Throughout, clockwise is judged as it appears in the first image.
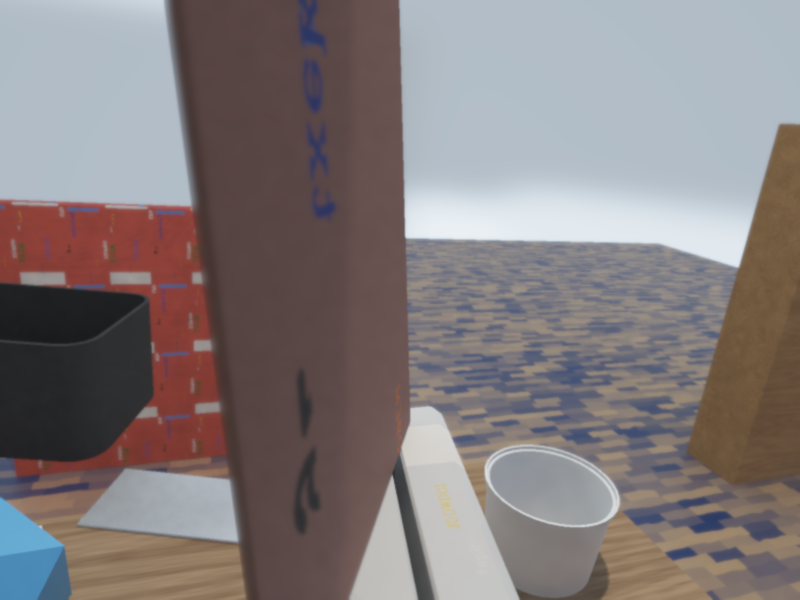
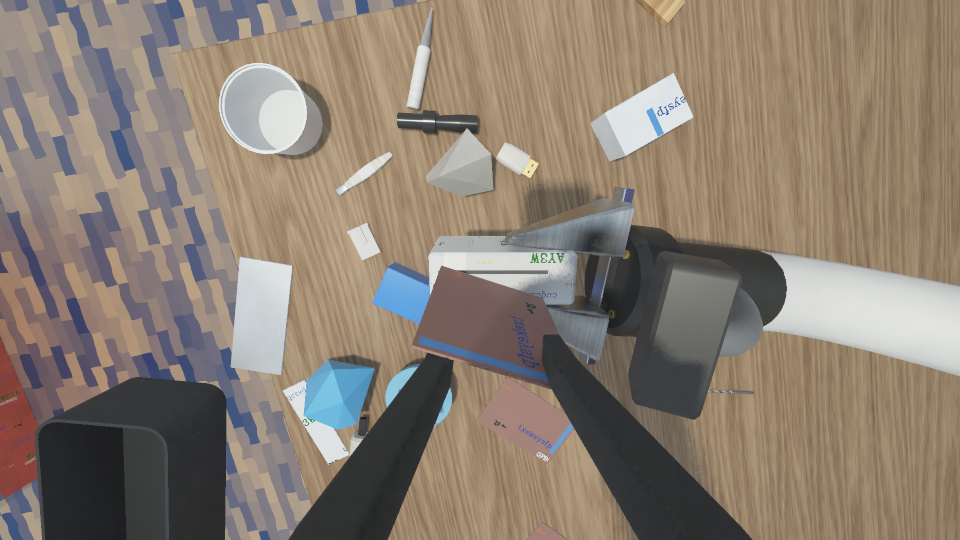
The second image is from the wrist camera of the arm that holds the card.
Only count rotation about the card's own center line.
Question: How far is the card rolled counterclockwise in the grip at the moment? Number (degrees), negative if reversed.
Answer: -18
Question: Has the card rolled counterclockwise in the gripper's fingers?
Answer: no
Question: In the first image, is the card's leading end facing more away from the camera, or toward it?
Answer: away
